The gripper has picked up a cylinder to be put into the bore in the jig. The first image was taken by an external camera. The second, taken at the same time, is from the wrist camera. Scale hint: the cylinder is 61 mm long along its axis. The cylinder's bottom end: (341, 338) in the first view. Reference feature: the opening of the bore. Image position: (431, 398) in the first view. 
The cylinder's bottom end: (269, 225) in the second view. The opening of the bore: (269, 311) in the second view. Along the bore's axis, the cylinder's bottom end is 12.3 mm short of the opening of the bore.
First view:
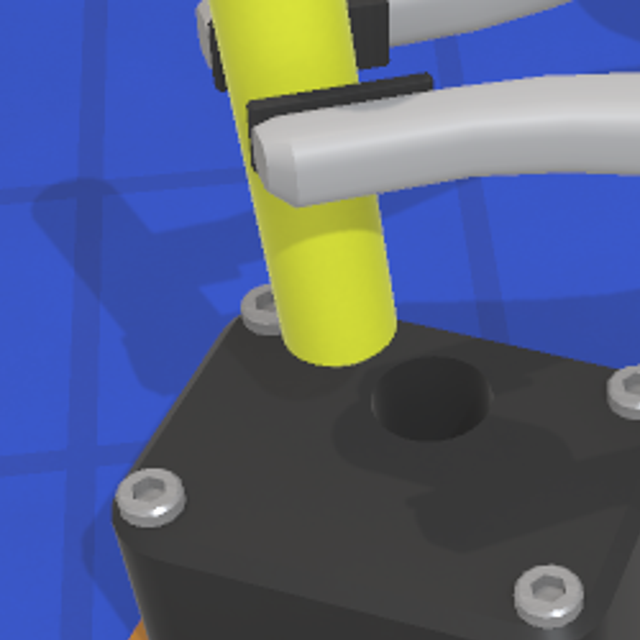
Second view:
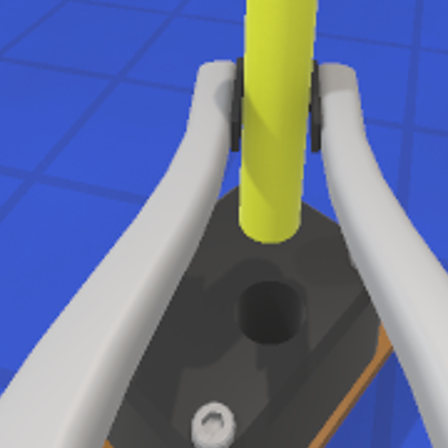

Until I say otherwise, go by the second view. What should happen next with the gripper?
Shift the cylinder 8.9 mm nearer to the camera. Then slide it straight in.
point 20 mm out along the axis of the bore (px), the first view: (417, 255)
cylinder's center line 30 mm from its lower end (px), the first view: (294, 86)
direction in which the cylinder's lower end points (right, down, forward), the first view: [0.02, 0.64, 0.77]
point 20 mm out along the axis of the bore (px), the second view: (271, 231)
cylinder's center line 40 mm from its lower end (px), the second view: (279, 42)
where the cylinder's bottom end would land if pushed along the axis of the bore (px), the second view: (268, 270)
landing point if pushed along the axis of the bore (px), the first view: (354, 423)

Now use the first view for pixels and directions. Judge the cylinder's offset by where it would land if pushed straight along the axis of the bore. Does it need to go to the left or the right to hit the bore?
right

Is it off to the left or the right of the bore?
left
